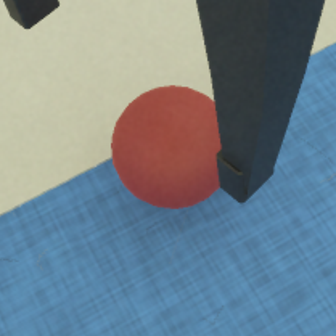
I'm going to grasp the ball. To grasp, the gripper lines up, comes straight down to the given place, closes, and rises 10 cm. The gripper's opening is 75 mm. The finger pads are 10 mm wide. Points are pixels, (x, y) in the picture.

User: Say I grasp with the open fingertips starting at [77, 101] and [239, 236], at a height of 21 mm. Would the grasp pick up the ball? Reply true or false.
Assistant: true
